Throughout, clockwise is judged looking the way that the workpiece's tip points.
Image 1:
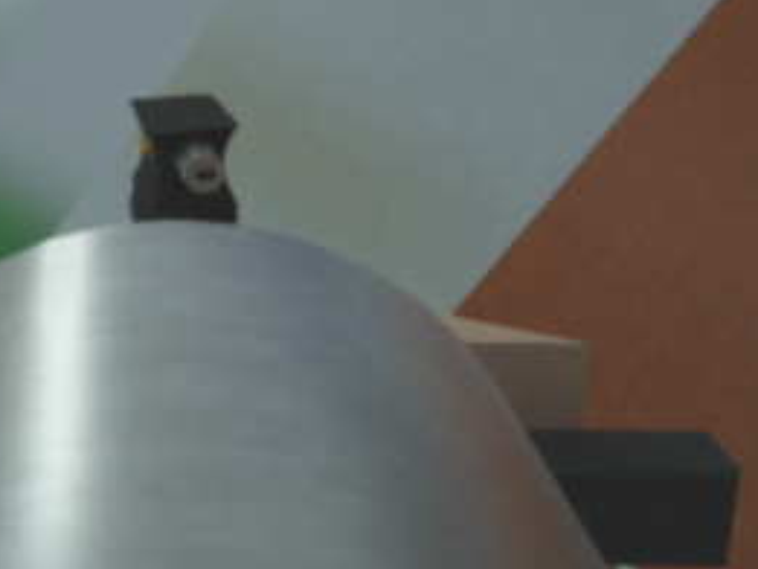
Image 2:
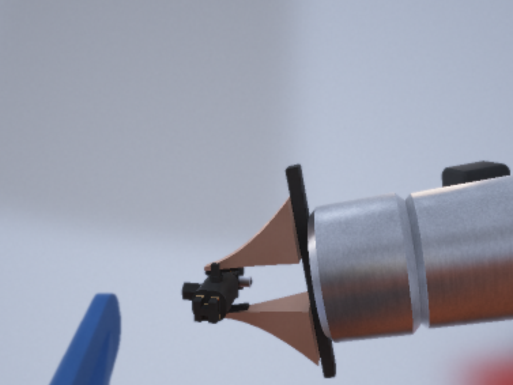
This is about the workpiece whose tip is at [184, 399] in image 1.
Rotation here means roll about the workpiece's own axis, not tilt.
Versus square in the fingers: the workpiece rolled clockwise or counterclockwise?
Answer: counterclockwise
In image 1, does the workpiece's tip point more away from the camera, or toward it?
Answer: away
